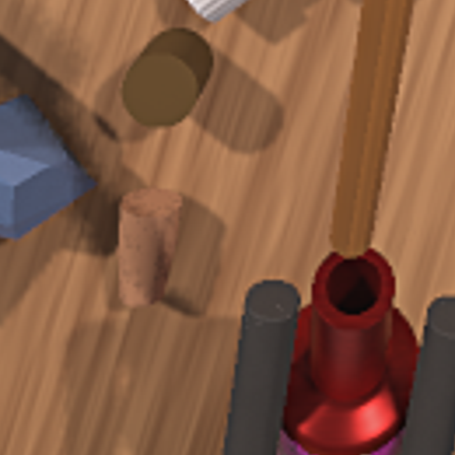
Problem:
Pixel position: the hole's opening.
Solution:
(354, 285)
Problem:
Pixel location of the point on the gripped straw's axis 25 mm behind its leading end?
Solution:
(362, 165)
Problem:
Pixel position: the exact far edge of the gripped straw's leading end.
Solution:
(352, 215)
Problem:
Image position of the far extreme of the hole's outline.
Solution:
(356, 257)
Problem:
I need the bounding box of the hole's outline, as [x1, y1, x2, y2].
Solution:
[325, 257, 382, 314]
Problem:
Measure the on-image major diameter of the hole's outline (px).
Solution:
59
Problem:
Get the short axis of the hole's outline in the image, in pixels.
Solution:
55
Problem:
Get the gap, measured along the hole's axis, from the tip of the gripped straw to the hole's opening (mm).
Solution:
12
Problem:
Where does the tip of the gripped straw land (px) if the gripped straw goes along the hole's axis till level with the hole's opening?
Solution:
(348, 266)
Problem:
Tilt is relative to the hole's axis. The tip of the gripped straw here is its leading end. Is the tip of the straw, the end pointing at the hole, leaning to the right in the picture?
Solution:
No
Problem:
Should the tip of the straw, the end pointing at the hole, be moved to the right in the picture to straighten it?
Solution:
Yes
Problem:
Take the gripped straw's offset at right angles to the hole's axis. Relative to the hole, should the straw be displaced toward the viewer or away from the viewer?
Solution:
Toward the viewer
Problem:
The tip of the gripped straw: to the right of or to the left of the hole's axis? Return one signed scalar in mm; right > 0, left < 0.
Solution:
-1
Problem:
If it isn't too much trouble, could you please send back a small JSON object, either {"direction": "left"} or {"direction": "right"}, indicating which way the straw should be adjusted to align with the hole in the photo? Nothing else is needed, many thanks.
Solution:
{"direction": "right"}
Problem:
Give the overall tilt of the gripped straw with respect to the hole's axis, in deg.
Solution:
2
